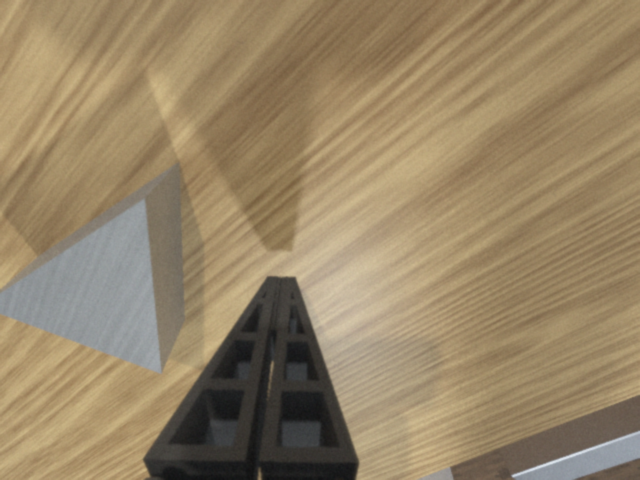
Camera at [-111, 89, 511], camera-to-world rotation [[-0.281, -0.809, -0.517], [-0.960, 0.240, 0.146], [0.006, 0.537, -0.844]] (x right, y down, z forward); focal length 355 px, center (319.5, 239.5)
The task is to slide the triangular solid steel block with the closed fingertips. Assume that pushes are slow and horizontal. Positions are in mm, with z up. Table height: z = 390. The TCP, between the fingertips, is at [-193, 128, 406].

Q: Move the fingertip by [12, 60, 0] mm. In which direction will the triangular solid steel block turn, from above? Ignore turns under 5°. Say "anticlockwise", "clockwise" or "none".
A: clockwise
